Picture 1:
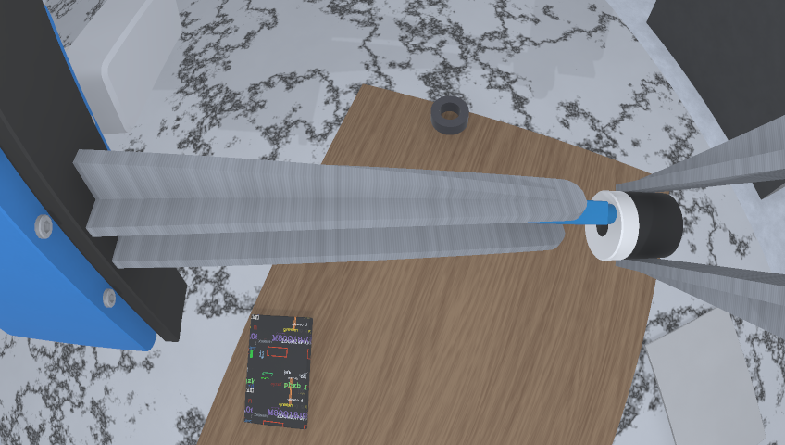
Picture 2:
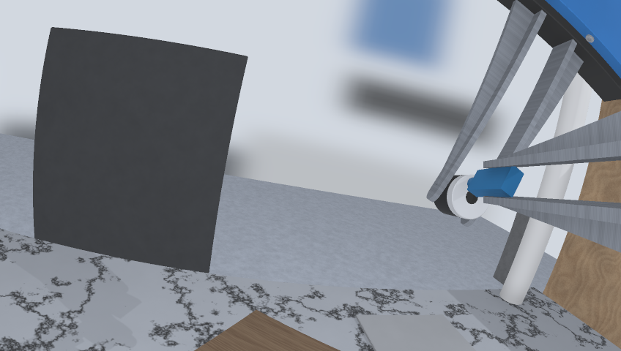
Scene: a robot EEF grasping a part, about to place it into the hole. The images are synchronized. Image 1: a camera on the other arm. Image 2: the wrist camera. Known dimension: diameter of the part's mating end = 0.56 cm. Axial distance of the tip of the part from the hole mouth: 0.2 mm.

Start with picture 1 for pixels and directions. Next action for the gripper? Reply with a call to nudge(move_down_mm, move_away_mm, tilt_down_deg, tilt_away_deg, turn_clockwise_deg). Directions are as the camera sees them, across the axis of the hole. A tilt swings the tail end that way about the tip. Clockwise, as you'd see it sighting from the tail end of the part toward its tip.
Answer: nudge(3.2, 4.8, 1, 2, 0)
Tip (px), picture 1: (611, 214)
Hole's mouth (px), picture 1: (602, 225)
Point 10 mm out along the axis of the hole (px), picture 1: (572, 225)
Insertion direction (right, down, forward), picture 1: [0.99, 0.00, 0.12]
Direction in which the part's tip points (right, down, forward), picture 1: [0.99, 0.02, 0.15]
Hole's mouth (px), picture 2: (472, 197)
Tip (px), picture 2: (472, 183)
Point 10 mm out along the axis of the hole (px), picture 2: (482, 198)
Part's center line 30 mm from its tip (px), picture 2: (508, 181)
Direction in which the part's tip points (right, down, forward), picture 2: [-0.01, 0.05, 1.00]
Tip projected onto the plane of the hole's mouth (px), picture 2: (472, 183)
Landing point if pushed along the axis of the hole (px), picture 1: (611, 214)
